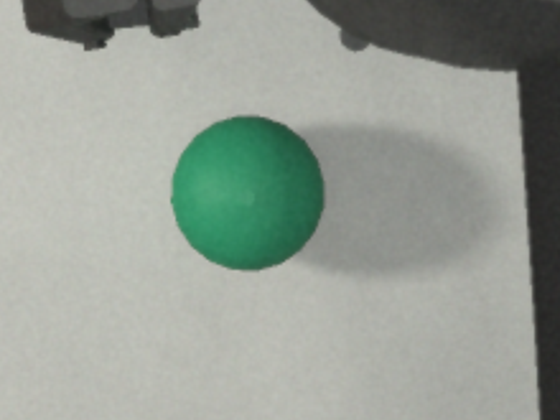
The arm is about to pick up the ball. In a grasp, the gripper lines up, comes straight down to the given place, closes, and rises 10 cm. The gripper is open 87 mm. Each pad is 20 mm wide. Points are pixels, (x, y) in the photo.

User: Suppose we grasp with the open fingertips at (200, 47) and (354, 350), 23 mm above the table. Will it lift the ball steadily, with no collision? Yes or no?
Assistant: Yes
